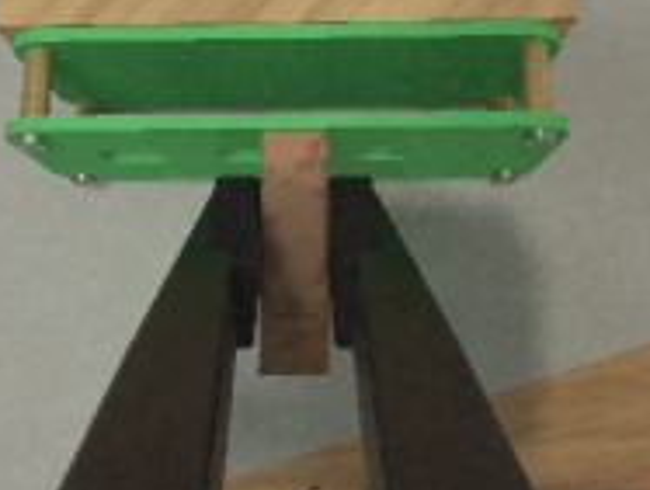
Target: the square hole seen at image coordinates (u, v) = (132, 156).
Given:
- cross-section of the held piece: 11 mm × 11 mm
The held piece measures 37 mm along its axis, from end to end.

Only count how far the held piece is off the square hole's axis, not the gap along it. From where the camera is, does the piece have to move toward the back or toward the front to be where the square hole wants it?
back
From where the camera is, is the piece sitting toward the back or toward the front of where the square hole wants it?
front
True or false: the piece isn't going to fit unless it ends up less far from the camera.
False
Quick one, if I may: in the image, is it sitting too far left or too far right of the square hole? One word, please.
right
